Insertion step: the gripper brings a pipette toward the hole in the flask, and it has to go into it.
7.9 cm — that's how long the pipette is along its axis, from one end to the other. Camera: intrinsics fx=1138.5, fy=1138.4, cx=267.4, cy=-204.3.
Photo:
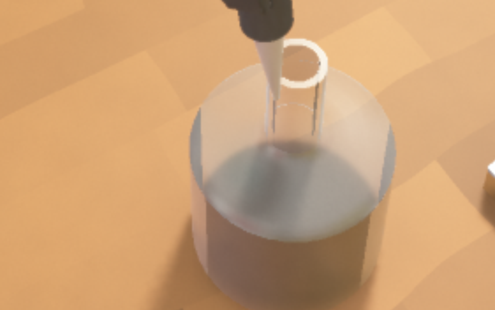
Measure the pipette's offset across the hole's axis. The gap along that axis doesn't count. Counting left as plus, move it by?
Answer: -5.0 mm

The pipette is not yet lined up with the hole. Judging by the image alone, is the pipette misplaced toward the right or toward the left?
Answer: Toward the left

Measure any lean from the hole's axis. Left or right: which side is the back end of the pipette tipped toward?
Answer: Left

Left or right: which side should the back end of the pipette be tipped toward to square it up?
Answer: Right

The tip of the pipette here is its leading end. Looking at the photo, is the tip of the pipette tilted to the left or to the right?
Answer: To the right.

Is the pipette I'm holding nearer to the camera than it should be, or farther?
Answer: It's nearer than it should be.

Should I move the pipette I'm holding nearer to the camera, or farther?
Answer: I should move it farther.

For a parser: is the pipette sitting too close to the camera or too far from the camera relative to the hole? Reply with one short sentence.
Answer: It is too close to the camera.
